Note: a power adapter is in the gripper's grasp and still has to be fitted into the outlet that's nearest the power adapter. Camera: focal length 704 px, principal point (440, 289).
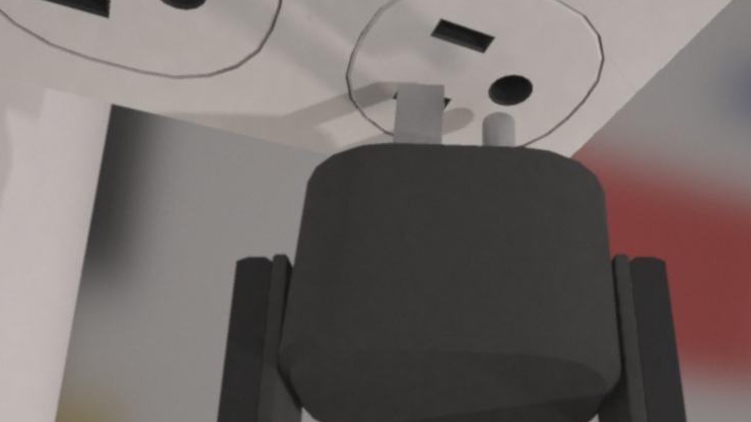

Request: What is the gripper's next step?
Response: Swing the power adapter's rear end 5.1° to the right and 3.5° away from the viewer, pivoting on its tip. Roll it 25.9° clockwise, as seen from its rear end. Shift the power adapter 2.8 mm to the right and 5.0 mm toward the viewer. Then slide it straight in.
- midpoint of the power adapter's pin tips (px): (458, 119)
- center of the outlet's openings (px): (474, 79)
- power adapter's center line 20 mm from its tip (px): (453, 235)
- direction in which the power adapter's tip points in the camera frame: [0.04, -0.87, 0.49]
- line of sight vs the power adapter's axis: 47.2°
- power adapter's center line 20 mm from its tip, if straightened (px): (468, 239)
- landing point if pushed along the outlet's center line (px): (456, 105)
